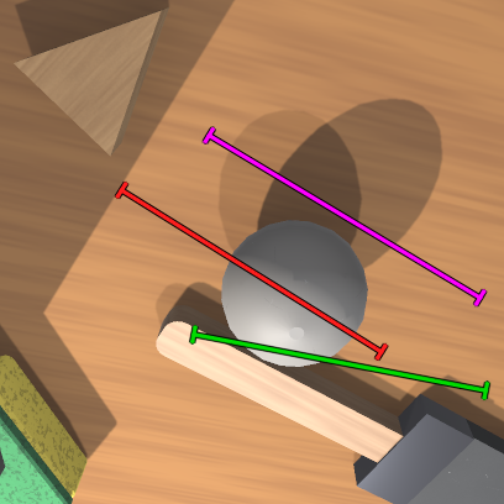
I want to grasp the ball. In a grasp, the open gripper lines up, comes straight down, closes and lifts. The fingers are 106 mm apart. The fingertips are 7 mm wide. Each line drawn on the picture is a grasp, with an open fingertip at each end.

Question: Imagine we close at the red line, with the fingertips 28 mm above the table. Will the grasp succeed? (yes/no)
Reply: yes
